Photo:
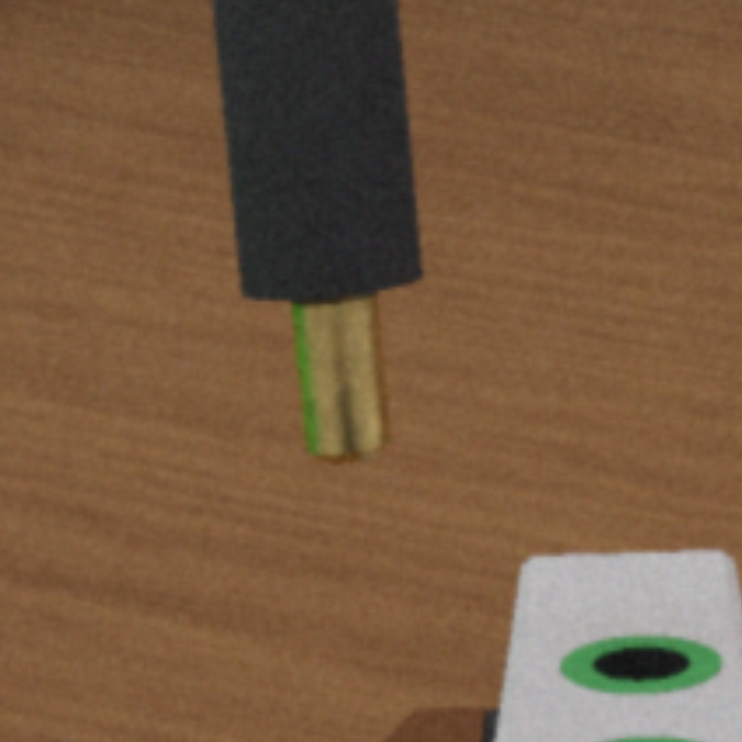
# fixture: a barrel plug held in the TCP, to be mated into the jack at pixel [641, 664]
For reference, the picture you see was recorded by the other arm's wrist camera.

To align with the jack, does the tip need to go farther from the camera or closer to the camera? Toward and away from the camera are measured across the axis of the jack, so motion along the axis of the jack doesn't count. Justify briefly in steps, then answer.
Tip at [349, 457], jack at [641, 664]
Gap along the axis ≈ 11.4 mm
Pushed straight in, it lands at [356, 631]
Its miss has a component of 48.0 px farther from the camera
Scale that way ≈ 5.63 px/mm
Offset = 48.0 / 5.63 = 8.5 mm
Final answer: closer
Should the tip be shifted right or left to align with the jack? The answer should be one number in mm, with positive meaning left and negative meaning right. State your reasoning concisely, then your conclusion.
Tip at [349, 457], jack at [641, 664]
Gap along the axis ≈ 11.4 mm
Pushed straight in, it lands at [356, 631]
Its miss has a component of 283.7 px left
Scale that way ≈ 16.19 px/mm
Offset = 283.7 / 16.19 = 17.5 mm
Final answer: -17.5
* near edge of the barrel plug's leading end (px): [347, 464]
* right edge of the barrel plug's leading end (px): [379, 453]
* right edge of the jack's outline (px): [690, 661]
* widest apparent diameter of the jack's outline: 98 px
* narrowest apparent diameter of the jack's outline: 36 px
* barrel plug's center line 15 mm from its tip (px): [326, 222]
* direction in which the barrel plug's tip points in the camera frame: [0.08, 0.99, 0.08]
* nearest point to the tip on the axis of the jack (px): [636, 479]
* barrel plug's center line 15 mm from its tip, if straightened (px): [339, 221]
